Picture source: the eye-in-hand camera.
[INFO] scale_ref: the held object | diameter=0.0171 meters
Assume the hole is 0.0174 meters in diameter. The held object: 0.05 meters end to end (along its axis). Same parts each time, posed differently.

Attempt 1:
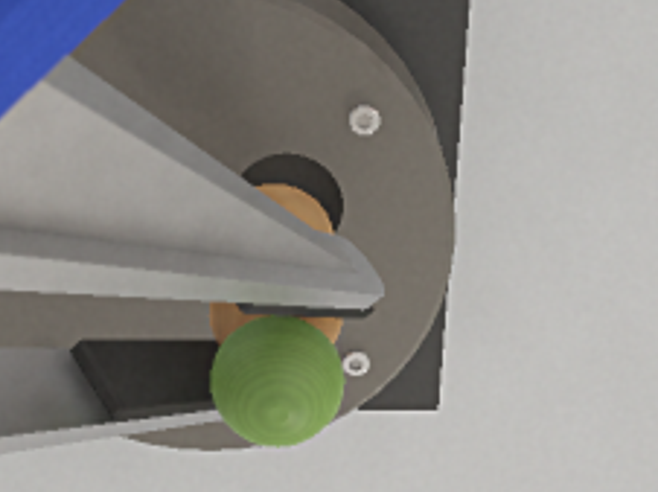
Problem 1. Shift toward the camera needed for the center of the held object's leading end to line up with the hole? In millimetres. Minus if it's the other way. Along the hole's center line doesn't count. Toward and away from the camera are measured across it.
0
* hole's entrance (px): [287, 206]

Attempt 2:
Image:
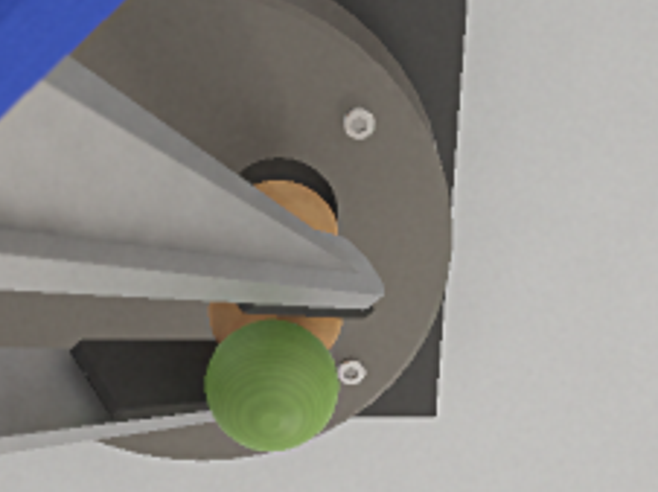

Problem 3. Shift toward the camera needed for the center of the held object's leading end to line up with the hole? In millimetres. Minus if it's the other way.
0
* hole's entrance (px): [280, 211]

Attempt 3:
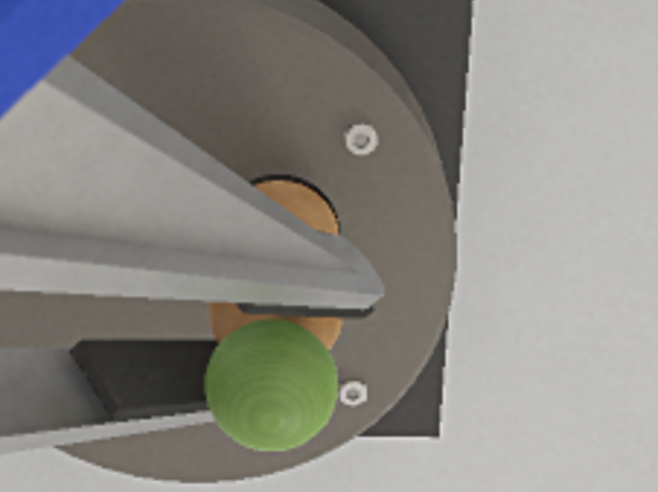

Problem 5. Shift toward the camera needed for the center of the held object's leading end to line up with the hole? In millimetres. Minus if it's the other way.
0
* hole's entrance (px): [280, 229]

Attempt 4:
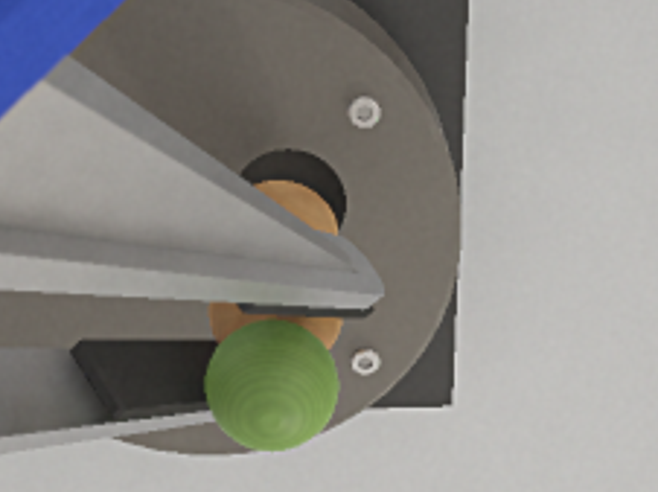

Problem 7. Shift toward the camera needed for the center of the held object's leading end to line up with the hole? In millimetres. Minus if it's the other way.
1
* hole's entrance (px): [289, 203]

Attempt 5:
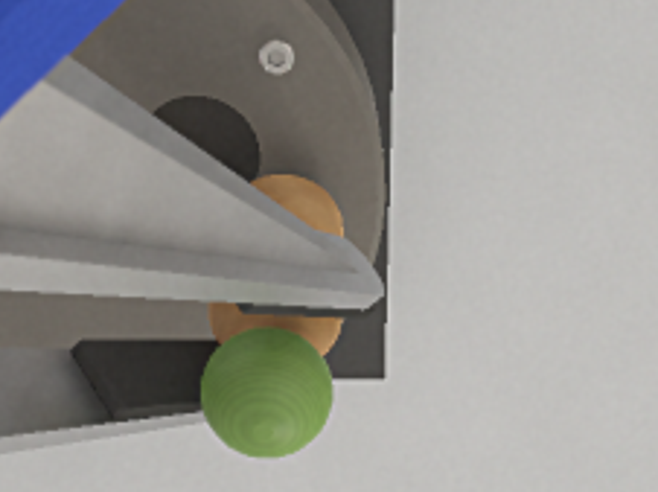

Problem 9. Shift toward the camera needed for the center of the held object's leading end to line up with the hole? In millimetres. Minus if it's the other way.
8
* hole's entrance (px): [199, 154]

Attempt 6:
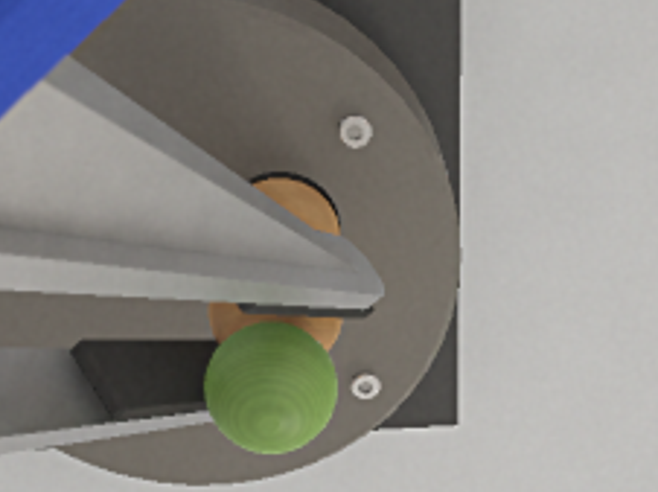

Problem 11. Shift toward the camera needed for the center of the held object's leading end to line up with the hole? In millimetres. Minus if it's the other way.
0
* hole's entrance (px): [281, 227]

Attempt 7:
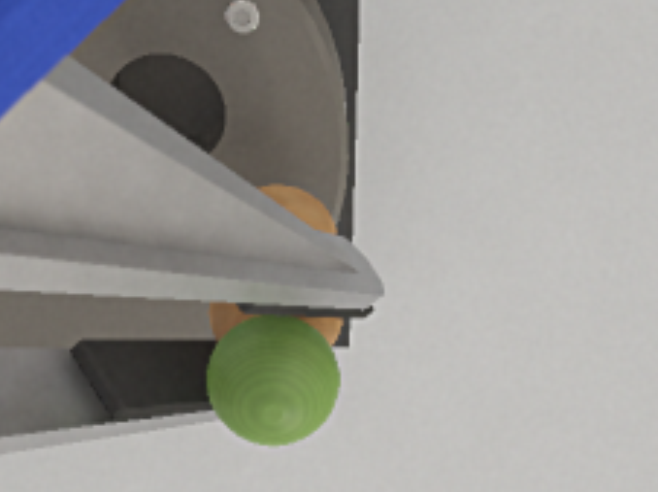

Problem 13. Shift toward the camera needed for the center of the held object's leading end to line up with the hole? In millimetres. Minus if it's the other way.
12
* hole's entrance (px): [165, 112]

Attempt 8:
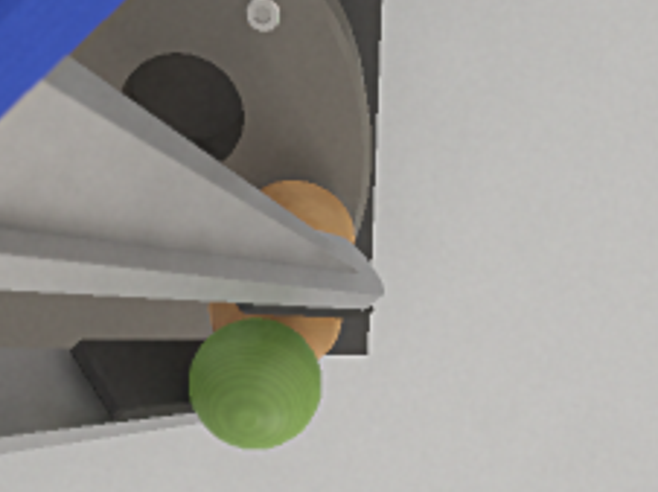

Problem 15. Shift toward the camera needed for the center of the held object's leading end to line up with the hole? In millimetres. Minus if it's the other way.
14
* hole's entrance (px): [181, 114]
